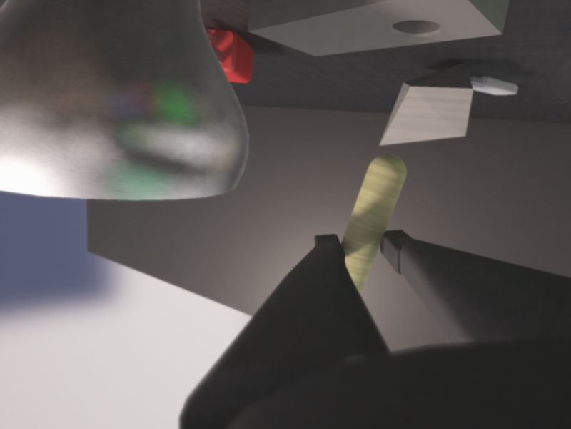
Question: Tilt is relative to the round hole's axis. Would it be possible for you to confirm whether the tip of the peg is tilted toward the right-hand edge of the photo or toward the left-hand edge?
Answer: It is tilted toward the right-hand edge.
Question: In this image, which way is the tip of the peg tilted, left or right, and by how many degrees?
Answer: Right, 11 degrees
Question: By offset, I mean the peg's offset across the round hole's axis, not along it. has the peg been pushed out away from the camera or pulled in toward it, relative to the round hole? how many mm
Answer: pushed out away from the camera, 1.6 mm
